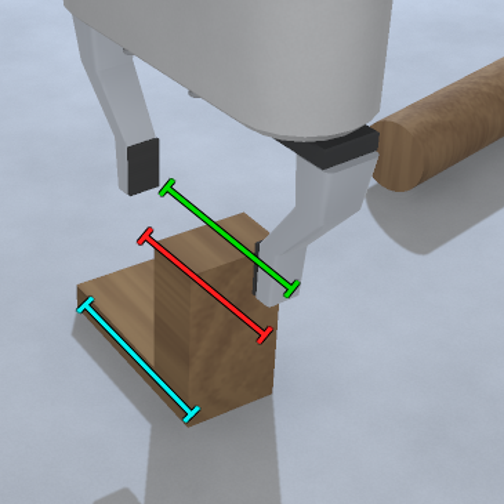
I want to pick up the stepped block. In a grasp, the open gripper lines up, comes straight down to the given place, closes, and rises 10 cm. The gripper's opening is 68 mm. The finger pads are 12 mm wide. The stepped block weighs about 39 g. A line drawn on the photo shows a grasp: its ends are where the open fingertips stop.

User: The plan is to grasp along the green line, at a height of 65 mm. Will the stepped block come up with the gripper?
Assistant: No
